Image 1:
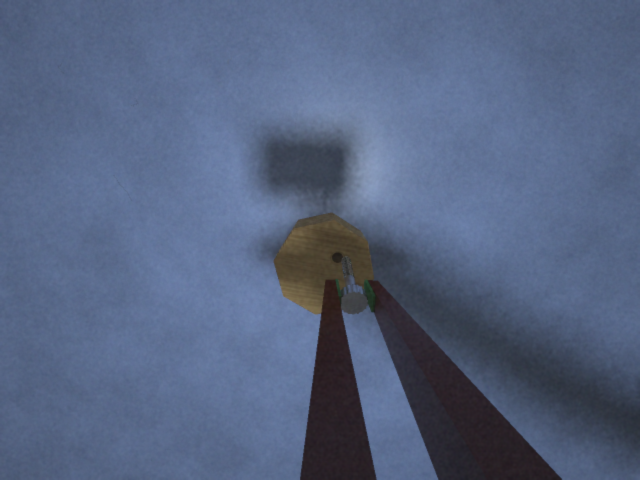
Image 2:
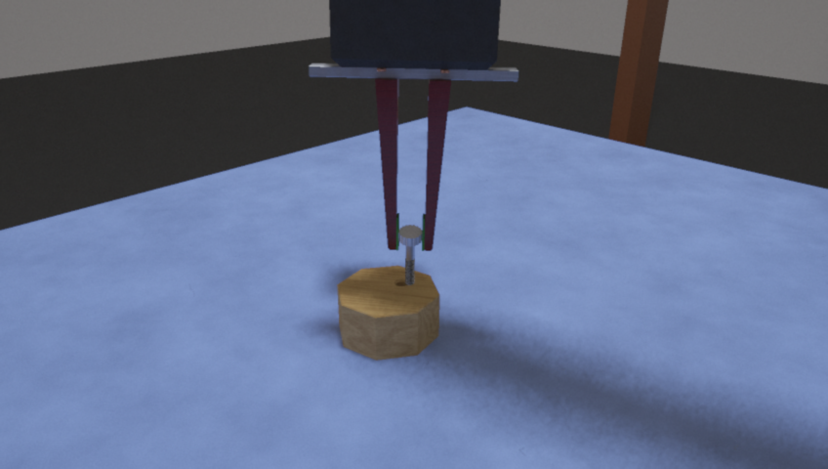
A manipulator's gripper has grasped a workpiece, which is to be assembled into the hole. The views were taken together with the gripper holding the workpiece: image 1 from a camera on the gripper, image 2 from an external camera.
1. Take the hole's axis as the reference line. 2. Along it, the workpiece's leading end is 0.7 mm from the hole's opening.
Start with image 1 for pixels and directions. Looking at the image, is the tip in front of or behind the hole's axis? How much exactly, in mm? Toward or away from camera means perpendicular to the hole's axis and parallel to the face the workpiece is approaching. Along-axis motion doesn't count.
behind, 2.2 mm
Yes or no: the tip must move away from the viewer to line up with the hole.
no
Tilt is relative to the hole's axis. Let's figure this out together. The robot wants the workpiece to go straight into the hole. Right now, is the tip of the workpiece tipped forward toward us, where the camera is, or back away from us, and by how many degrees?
Forward toward us, 11 degrees.
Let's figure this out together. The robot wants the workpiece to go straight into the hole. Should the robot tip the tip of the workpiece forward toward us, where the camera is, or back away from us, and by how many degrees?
Back away from us, 11 degrees.
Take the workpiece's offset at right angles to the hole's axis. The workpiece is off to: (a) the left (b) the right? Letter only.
b
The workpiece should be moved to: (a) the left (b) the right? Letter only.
a
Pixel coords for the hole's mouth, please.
(337, 258)
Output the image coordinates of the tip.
(345, 260)
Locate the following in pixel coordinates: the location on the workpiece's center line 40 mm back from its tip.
(353, 302)
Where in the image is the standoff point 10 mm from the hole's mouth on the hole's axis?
(338, 263)
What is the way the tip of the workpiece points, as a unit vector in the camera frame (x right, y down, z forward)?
[0.00, -0.45, 0.89]
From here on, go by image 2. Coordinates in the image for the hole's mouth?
(401, 282)
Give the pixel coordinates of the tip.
(409, 282)
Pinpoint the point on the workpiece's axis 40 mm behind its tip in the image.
(410, 232)
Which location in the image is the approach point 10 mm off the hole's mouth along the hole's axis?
(401, 268)
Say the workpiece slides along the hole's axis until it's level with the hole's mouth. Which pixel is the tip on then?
(409, 283)
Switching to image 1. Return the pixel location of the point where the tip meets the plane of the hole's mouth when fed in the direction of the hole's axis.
(345, 259)
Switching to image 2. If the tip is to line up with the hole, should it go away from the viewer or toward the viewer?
away
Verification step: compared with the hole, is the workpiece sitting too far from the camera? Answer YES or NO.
NO
